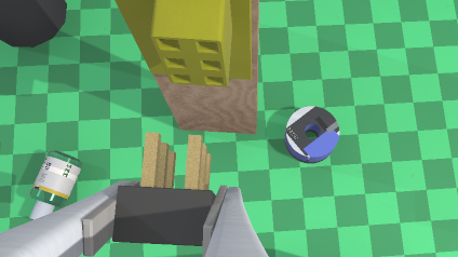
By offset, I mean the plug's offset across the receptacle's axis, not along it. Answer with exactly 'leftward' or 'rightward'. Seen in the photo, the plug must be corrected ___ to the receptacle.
rightward
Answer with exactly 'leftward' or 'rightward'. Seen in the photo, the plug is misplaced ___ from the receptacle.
leftward
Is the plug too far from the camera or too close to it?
Too close to the camera, by 5.3 mm.
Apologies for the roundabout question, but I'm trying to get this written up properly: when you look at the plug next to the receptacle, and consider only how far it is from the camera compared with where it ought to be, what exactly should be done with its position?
Move it farther from the camera
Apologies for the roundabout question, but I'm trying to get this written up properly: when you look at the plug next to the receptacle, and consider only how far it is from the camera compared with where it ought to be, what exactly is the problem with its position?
It's too close to the camera
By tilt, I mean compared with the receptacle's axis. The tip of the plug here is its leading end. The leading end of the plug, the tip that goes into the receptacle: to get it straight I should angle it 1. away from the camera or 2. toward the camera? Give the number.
1
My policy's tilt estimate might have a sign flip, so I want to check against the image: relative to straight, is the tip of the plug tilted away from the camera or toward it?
The tip is tilted toward the camera.
